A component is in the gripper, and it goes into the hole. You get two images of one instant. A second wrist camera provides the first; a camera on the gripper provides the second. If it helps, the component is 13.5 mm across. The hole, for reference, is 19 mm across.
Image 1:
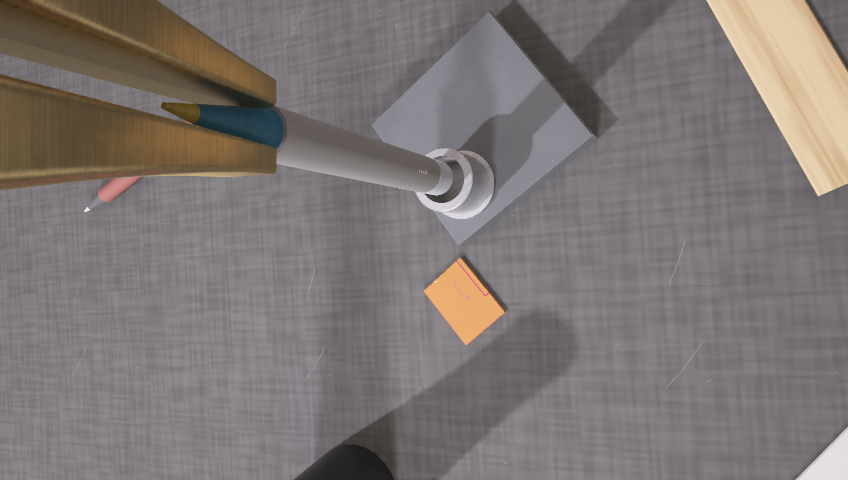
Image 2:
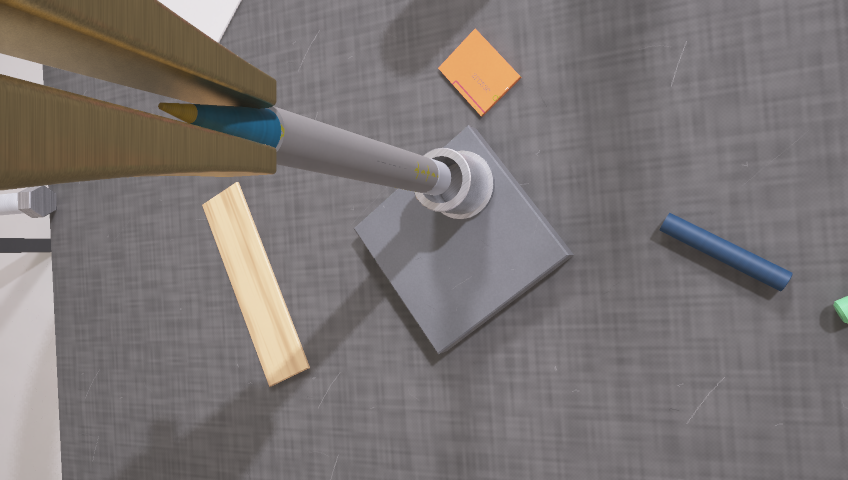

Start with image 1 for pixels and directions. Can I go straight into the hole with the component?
Yes. It's lined up and straight, so push it straight in.
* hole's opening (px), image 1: [442, 179]
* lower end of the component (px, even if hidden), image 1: [437, 178]
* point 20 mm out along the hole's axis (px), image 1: [422, 174]
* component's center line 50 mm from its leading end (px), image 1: [378, 162]
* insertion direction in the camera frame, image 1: [0.40, 0.00, 0.92]
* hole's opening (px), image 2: [440, 179]
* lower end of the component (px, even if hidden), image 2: [436, 178]
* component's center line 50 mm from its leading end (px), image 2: [376, 162]
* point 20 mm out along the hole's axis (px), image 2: [419, 174]
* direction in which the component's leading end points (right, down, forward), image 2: [0.41, 0.00, 0.91]
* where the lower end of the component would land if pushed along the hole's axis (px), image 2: [440, 179]
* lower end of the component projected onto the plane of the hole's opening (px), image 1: [441, 179]
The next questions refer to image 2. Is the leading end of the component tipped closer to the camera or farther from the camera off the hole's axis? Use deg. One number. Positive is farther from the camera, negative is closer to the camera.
0
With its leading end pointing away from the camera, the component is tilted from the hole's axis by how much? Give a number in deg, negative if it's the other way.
0
